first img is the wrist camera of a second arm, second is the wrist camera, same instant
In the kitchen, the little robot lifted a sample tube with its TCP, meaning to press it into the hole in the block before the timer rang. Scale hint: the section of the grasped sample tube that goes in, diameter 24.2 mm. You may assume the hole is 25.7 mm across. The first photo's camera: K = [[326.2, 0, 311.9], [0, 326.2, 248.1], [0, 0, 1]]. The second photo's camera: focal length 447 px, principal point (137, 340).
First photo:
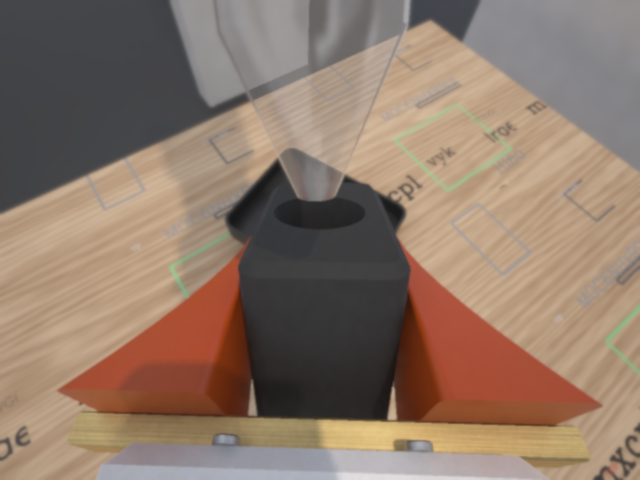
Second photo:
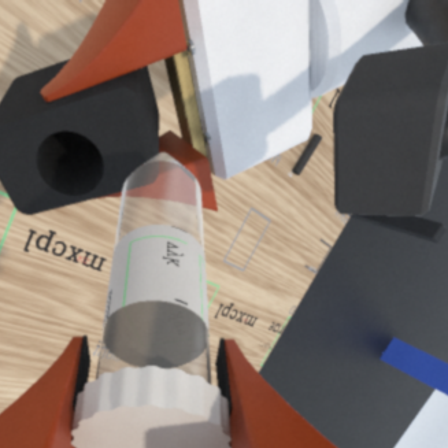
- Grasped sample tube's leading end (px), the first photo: (316, 195)
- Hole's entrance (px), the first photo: (319, 210)
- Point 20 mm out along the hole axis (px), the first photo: (319, 136)
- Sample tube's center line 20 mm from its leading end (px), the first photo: (312, 49)
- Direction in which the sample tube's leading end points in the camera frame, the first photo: [0.03, 0.90, 0.43]
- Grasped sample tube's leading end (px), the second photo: (162, 161)
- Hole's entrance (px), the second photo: (70, 165)
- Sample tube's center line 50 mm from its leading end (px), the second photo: (158, 259)
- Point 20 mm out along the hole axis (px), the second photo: (62, 193)
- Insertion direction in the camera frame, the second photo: [0.04, -0.75, 0.66]
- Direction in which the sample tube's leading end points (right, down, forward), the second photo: [0.06, -0.77, 0.63]
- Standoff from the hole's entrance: 16.4 mm
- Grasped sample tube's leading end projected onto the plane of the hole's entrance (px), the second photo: (162, 139)
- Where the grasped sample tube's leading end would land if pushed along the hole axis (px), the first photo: (316, 281)
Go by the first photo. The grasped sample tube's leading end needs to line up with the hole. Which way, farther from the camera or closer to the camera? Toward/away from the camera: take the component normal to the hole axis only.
Farther
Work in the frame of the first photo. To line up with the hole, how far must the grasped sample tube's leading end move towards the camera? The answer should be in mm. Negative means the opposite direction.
-36.2
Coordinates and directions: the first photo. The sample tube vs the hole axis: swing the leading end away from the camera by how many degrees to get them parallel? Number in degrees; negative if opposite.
2
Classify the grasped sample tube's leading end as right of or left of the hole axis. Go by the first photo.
Left
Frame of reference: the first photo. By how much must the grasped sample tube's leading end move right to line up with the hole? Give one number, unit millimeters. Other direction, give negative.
0.6
